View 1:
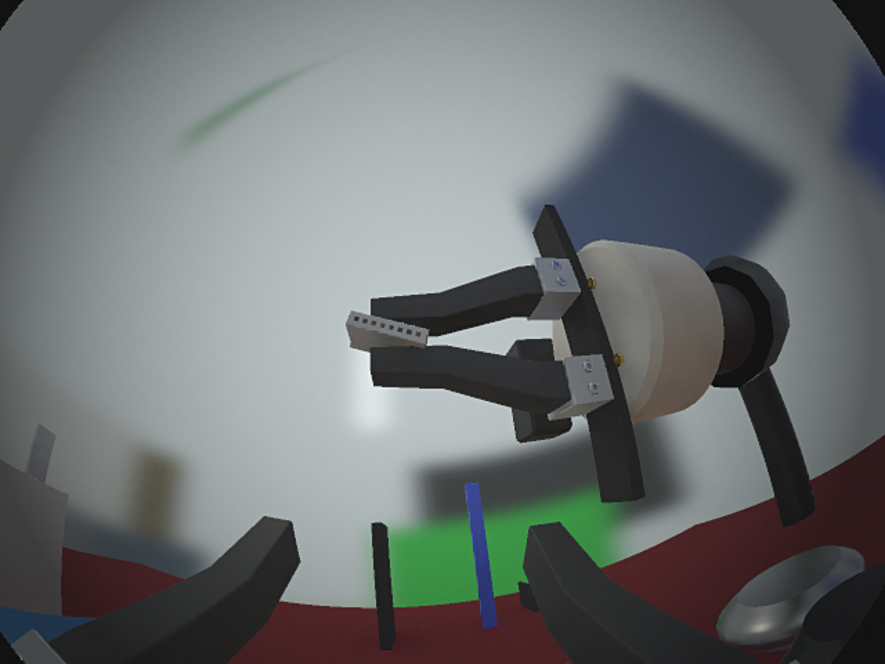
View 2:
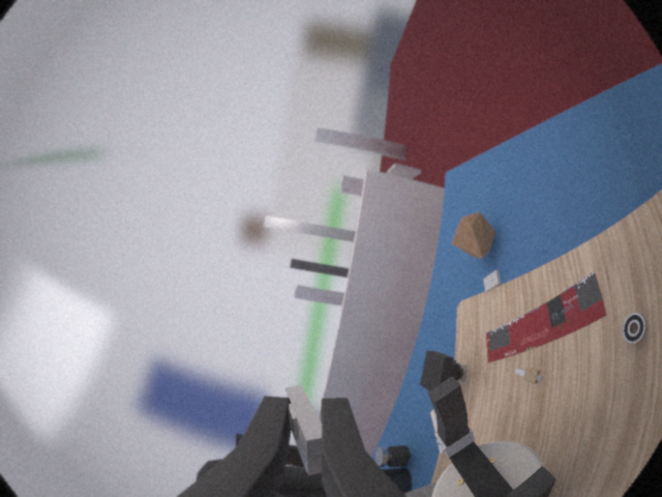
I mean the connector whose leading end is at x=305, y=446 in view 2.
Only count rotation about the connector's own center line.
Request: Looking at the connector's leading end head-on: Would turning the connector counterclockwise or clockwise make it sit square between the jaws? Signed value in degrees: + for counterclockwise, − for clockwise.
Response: +18
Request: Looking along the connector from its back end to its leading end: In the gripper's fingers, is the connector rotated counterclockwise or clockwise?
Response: counterclockwise
